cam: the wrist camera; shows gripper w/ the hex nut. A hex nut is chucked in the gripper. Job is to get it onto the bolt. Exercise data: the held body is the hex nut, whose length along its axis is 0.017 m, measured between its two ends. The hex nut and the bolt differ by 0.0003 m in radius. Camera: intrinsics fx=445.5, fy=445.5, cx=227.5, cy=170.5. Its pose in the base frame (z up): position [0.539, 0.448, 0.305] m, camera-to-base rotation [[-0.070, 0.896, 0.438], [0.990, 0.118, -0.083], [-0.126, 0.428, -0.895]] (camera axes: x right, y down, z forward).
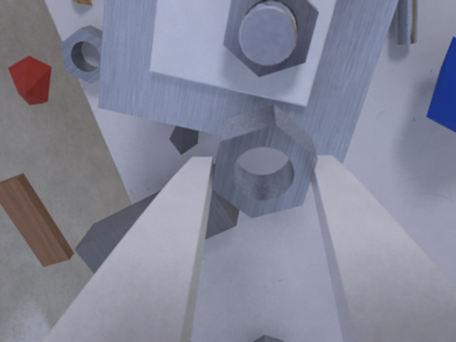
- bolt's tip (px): (267, 36)
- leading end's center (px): (262, 150)
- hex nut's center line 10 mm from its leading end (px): (262, 164)
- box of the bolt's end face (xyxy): [240, 8, 294, 64]
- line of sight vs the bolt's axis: 9°
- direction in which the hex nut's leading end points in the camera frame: [0.05, -0.51, 0.86]
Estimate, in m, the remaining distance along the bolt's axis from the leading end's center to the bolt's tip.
Hard to tell when looking along the axis: probably 0.0000 to 0.0090 m. A look from the side would settle it.
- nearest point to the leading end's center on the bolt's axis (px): (266, 38)
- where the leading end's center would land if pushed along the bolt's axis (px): (262, 147)
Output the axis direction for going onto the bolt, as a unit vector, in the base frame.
[0.00, 0.00, -1.00]
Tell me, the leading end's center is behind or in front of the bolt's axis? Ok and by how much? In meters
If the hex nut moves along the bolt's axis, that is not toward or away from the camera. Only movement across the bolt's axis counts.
behind, 0.0393 m
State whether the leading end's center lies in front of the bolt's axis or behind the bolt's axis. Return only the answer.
behind
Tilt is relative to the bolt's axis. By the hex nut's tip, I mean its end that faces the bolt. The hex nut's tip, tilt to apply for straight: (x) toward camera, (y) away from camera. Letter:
y
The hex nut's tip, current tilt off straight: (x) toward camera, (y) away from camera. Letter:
x
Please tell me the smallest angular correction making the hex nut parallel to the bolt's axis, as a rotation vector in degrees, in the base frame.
[5, -4, 0]
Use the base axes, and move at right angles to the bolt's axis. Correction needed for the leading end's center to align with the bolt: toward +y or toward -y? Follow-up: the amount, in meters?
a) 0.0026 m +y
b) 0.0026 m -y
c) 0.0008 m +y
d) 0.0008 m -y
b
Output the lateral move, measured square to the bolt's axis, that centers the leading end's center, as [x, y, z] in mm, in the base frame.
[-39.7, -2.6, 0.0]
